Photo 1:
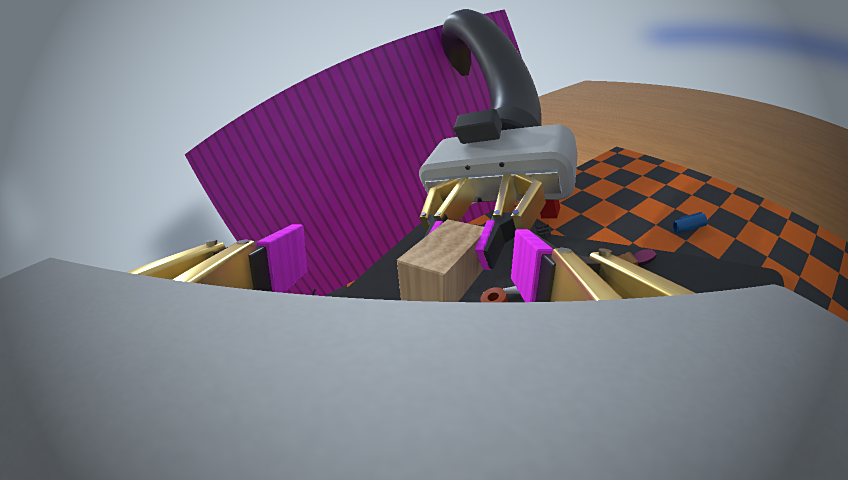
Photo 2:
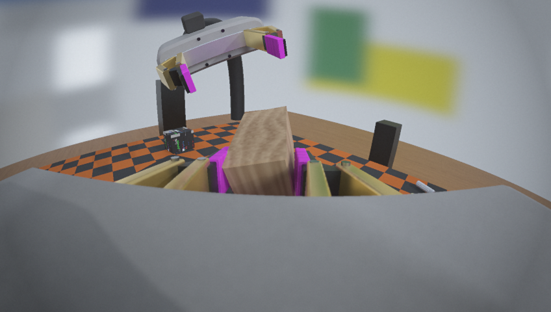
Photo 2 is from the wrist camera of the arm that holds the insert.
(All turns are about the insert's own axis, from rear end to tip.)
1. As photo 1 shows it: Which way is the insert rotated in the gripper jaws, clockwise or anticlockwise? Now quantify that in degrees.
11.8 degrees clockwise
